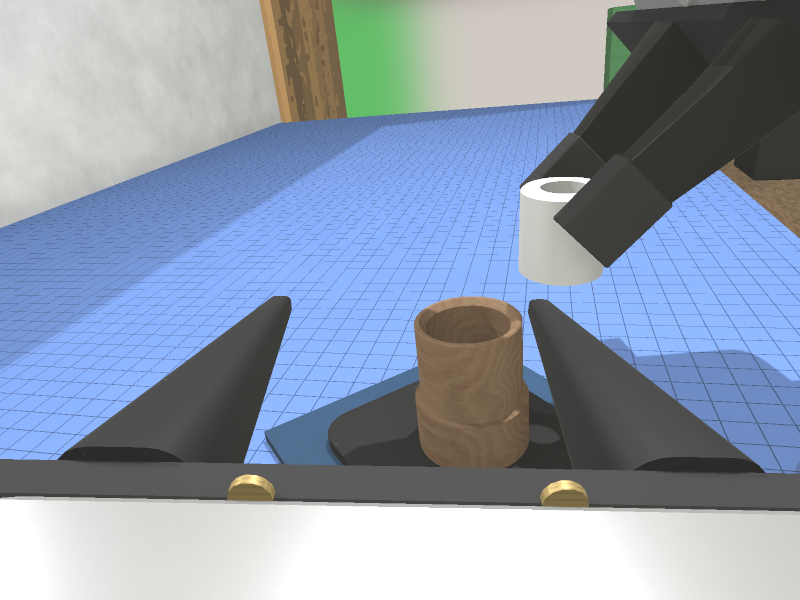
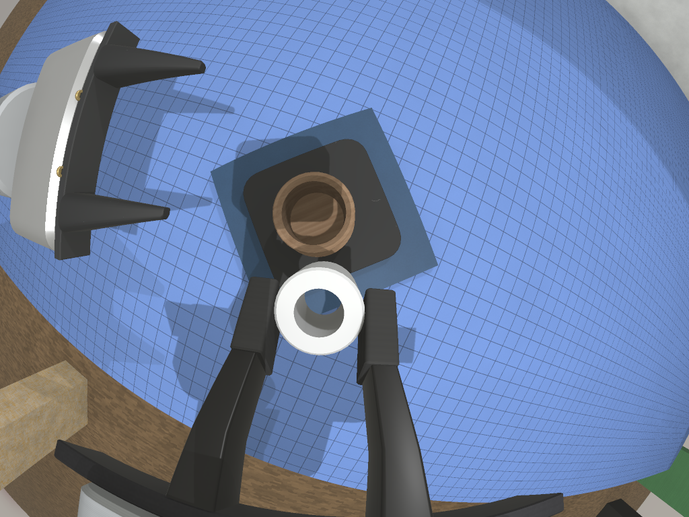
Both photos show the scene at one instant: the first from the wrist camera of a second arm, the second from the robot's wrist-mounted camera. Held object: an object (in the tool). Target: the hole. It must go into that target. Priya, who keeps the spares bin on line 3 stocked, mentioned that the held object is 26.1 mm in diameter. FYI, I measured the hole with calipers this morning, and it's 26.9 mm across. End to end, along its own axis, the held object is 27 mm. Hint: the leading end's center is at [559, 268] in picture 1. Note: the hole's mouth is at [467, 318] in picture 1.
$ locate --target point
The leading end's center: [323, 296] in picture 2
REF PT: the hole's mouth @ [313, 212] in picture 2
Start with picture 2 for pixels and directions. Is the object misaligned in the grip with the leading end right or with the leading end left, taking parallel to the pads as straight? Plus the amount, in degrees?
0°
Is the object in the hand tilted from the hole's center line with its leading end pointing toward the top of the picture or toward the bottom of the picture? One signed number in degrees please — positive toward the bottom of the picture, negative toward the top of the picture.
-1
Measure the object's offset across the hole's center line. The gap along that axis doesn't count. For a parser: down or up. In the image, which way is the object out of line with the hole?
down
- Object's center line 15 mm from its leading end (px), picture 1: [562, 224]
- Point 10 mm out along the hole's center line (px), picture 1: [465, 290]
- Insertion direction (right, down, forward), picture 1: [0.10, 0.90, 0.43]
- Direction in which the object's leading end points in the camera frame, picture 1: [0.07, 0.89, 0.44]
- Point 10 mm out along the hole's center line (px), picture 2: [311, 208]
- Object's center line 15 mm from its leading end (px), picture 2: [321, 304]
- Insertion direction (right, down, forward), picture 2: [-0.04, -0.03, 1.00]
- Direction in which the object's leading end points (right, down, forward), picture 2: [-0.02, -0.05, 1.00]
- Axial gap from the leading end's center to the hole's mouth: 10 mm
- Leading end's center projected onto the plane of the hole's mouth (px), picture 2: [324, 292]
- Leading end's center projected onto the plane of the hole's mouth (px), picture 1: [559, 296]
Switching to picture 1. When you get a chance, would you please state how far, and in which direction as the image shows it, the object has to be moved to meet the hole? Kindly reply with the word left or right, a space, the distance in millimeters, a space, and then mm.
left 29 mm
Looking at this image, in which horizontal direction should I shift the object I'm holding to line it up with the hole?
To the left.
